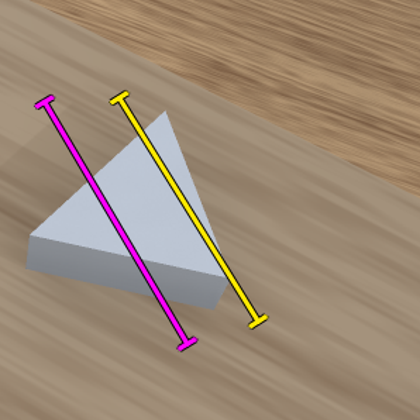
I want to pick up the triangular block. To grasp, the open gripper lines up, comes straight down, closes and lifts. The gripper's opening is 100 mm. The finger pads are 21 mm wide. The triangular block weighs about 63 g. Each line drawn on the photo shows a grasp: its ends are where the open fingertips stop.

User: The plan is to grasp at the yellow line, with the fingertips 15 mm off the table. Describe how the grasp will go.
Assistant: It's held firmly, and lifts cleanly.
